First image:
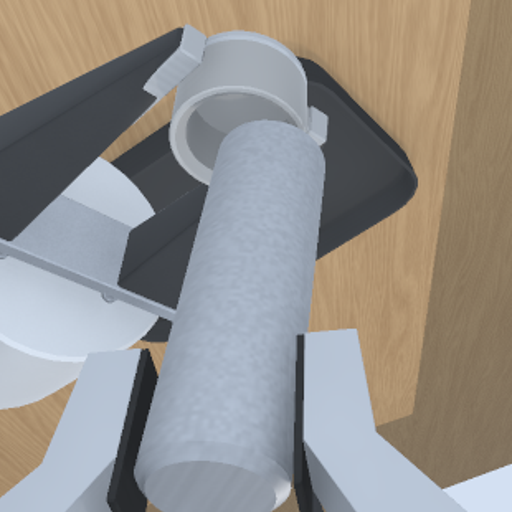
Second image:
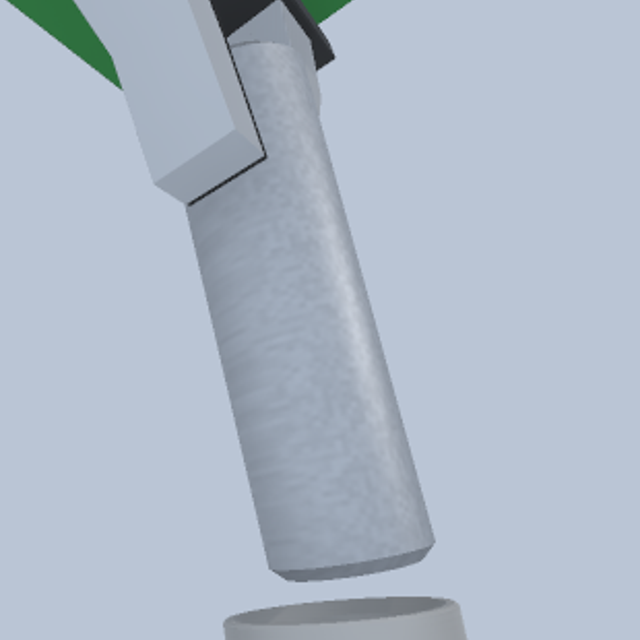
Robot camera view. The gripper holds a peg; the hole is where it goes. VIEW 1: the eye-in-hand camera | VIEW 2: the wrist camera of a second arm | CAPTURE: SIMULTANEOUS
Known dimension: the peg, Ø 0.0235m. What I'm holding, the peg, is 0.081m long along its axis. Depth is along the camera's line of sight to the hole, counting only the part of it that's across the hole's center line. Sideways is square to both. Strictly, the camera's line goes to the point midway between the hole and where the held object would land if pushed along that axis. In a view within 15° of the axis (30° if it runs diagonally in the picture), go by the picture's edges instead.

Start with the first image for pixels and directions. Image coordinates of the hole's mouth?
[239, 143]

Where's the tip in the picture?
[272, 158]

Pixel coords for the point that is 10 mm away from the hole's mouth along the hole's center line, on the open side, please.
[237, 172]

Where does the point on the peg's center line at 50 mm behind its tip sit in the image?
[240, 334]

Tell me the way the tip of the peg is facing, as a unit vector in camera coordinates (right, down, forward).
[0.00, -0.69, 0.72]

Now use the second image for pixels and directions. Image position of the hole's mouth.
[334, 609]

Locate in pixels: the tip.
[352, 568]

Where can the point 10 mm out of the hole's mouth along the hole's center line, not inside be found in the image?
[321, 536]

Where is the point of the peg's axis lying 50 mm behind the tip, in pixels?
[272, 253]

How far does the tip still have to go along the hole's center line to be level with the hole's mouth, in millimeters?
5 mm

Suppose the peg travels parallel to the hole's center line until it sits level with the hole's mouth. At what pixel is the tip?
[358, 603]

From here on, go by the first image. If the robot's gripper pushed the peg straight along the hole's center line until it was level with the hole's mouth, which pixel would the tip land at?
[273, 143]

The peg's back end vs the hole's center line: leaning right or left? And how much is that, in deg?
Left, 5 deg

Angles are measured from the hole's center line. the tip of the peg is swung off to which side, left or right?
right

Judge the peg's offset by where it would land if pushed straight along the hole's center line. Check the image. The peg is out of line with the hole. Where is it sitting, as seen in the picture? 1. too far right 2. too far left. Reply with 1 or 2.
1

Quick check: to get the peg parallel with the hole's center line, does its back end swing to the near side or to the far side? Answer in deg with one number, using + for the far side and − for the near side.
1

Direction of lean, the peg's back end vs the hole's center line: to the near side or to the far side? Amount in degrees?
Near side, 1 deg

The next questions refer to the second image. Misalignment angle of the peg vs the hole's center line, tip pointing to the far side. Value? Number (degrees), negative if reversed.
4

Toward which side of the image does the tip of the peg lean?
Right
